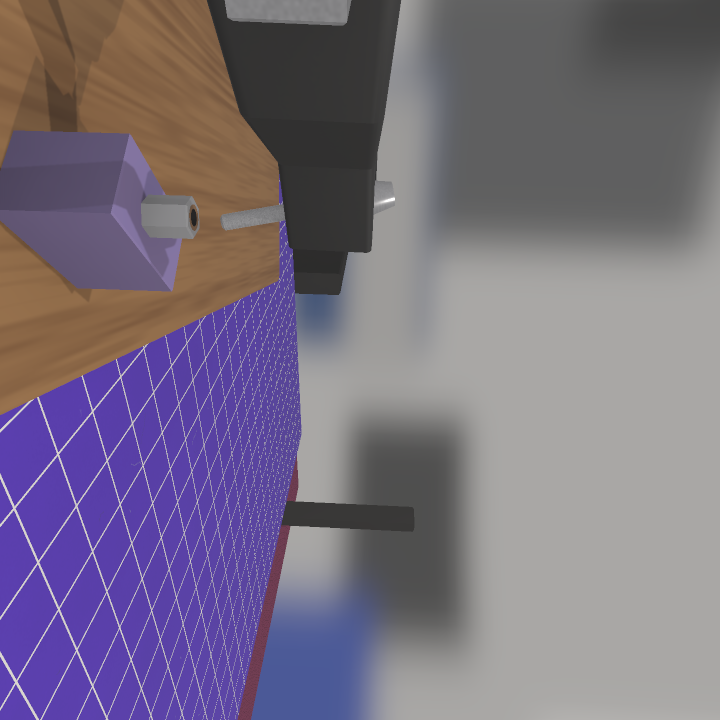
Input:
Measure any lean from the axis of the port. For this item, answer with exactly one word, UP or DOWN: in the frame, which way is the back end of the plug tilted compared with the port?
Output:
UP

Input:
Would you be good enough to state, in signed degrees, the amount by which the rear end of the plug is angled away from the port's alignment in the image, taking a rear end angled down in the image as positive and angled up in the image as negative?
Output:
-11.0°

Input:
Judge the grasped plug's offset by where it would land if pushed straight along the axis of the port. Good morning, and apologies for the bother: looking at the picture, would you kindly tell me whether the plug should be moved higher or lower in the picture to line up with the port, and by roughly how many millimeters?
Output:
Higher, by 1.1 mm

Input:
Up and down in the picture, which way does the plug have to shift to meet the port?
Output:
Up

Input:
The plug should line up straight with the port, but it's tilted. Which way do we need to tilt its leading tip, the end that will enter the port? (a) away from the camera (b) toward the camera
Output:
a

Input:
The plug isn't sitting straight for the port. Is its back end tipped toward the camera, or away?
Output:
Away

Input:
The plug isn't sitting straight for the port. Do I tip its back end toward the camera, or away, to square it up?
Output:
Toward
